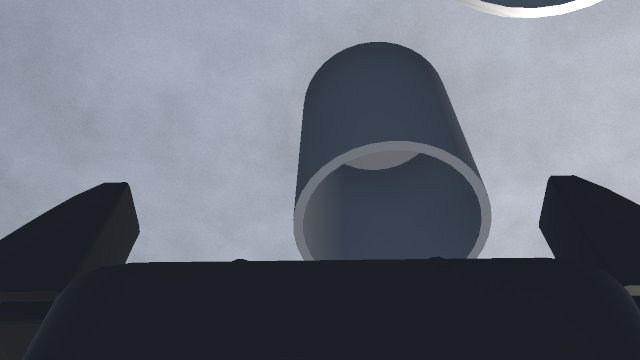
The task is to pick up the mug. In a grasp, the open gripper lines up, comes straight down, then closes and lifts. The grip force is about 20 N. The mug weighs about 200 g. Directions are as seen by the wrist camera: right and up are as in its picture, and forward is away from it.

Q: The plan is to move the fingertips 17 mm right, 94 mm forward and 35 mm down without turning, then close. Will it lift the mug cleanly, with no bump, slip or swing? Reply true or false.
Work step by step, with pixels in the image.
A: Open fingertips: (245, 280) and (499, 278)
Their height above the table: 78 mm
Way in: clear.
The fingers overlap it by 17 mm from their tips.
Width at the pads: 11 mm
Once gripped, the pads press on it head-on.
Weight: about 200 g
Center of mass: (383, 165), 29 mm horizontally from the middle of where it's gripped
The pads can hold that.
Answer: true

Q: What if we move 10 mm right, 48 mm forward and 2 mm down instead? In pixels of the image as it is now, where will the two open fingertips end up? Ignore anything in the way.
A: (209, 205) and (520, 201)

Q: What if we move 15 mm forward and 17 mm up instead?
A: (151, 144) and (523, 138)

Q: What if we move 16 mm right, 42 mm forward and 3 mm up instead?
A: (220, 192) and (542, 187)

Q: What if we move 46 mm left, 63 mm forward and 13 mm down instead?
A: (63, 235) and (350, 231)

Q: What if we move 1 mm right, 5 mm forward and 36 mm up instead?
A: (145, 72) and (539, 64)

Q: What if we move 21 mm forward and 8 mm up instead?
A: (156, 175) and (516, 169)

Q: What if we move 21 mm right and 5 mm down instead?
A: (213, 227) and (623, 222)
